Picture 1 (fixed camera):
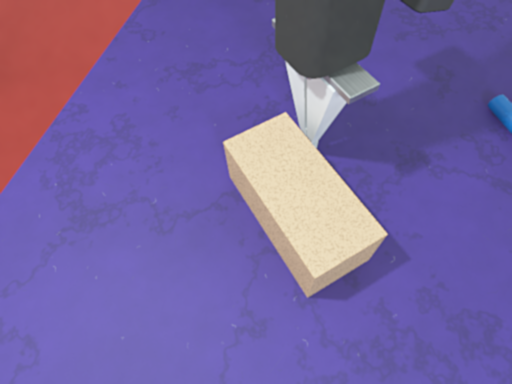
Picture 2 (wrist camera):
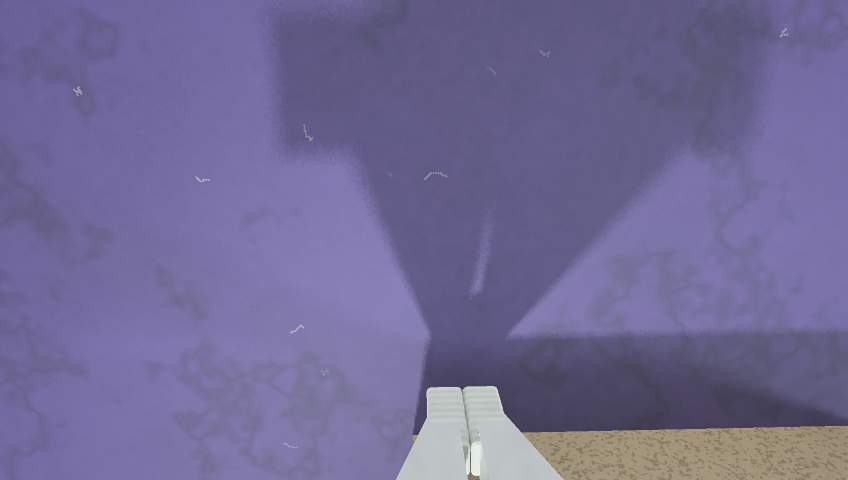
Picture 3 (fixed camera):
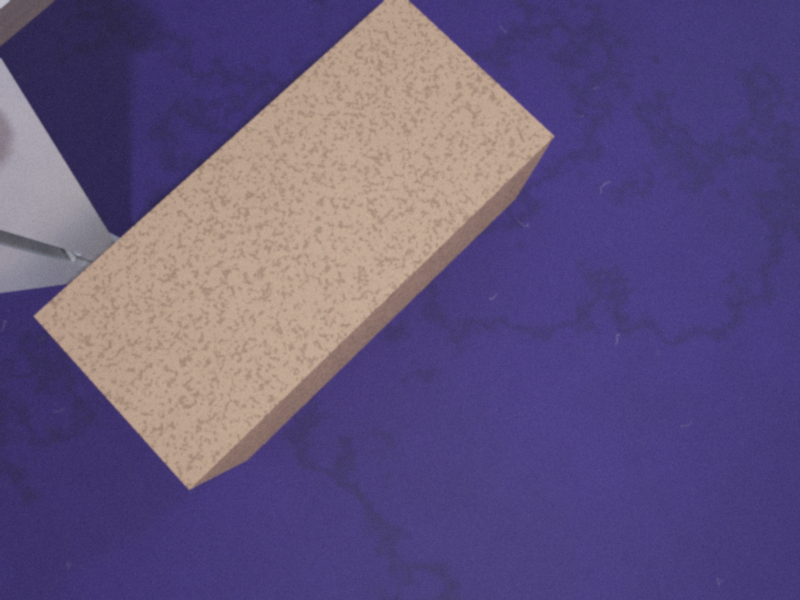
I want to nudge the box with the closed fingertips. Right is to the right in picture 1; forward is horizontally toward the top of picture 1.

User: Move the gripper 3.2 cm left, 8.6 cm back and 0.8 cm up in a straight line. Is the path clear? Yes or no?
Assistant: No
